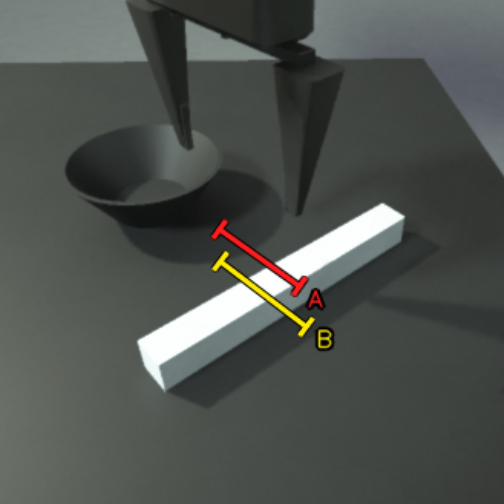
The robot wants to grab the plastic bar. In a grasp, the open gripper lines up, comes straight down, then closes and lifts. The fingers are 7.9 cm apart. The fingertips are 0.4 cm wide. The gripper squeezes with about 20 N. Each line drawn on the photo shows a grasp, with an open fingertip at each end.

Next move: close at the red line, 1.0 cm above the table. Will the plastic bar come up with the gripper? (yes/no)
no
